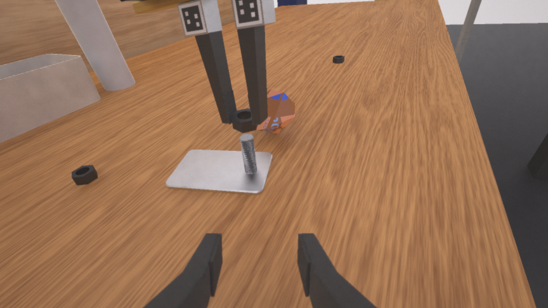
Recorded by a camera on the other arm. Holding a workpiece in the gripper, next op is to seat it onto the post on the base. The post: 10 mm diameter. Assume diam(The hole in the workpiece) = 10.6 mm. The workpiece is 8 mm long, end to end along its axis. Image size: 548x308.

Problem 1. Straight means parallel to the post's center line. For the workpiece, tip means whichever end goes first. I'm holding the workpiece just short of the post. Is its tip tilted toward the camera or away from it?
Away from the camera.
